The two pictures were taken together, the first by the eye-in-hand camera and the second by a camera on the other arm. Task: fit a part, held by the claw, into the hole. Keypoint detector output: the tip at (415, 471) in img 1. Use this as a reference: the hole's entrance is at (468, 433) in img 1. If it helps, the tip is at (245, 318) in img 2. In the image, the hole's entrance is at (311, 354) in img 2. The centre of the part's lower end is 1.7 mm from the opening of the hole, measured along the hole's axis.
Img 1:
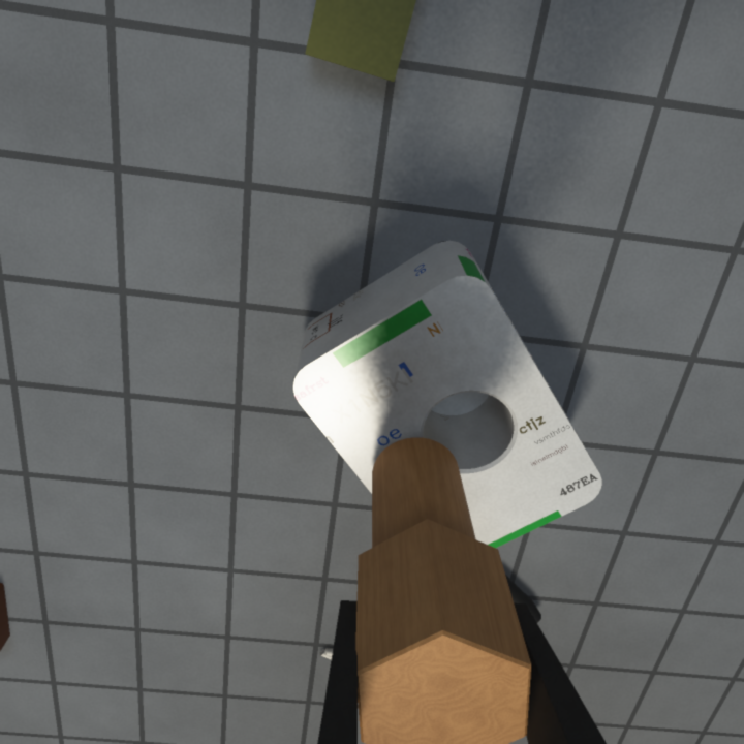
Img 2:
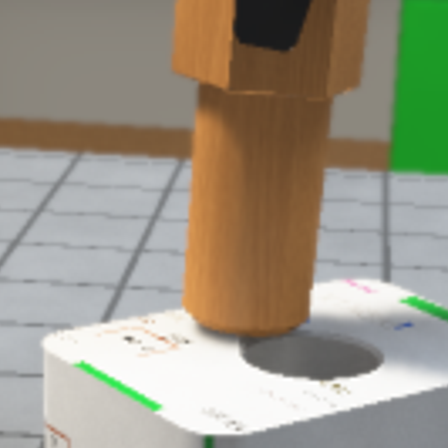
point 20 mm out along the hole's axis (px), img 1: (480, 476)
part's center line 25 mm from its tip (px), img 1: (421, 526)
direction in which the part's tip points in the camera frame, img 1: [0.00, -0.40, 0.92]
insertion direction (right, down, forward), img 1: [-0.01, -0.44, 0.90]
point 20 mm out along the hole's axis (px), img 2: (317, 248)
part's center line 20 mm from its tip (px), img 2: (254, 215)
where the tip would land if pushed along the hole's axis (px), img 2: (244, 327)
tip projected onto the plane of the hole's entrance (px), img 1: (414, 468)
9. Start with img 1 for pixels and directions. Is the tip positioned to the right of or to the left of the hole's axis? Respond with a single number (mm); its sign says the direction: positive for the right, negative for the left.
-16.8
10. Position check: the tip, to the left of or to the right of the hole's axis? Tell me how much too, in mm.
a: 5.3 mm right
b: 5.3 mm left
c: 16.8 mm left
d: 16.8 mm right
c
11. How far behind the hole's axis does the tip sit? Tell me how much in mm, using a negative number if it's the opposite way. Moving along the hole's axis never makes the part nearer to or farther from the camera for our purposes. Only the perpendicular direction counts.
+8.1
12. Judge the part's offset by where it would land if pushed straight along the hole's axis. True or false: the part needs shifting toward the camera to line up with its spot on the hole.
True
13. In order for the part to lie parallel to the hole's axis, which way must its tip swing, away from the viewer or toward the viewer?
toward
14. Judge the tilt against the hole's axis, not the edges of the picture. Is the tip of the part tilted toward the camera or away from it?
away
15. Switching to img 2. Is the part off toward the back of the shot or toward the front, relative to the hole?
Toward the back
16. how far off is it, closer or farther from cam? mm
farther, 13.6 mm
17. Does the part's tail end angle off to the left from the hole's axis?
no
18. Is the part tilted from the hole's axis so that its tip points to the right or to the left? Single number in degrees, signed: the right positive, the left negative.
-3.0
